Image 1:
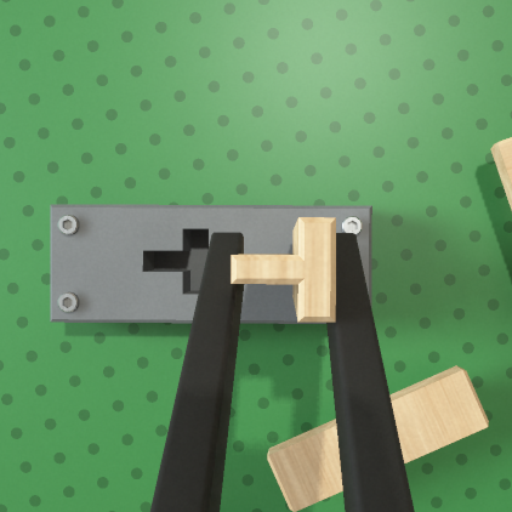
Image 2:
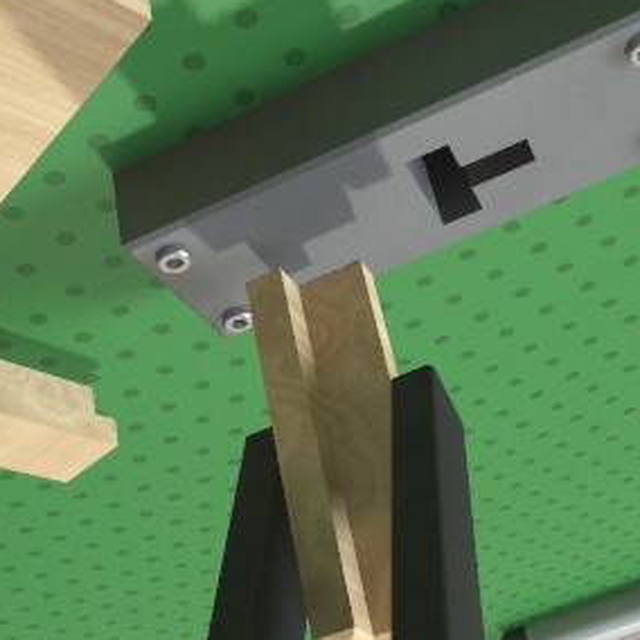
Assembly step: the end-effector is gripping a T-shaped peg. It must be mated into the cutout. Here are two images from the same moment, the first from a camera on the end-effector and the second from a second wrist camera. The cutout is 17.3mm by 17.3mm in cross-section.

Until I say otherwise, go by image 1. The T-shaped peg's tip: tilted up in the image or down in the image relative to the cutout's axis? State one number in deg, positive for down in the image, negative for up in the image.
0
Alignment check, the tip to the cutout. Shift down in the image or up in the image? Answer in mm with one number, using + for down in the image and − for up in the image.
-0.4
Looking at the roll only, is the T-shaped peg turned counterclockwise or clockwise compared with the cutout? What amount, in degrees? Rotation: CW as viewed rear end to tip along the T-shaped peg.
0°
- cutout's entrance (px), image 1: (175, 261)
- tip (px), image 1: (283, 263)
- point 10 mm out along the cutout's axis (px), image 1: (168, 261)
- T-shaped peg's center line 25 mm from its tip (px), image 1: (283, 265)
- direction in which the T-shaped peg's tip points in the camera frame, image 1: [0.01, -0.01, 1.00]
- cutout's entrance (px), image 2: (477, 172)
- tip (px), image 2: (316, 283)
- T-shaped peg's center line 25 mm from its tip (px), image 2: (348, 424)
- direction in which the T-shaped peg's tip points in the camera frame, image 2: [-0.21, -0.85, 0.48]
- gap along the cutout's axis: 7.5 mm
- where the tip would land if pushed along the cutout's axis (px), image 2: (308, 245)
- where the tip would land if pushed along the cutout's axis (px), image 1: (283, 262)
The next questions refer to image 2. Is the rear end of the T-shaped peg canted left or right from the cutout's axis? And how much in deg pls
0°
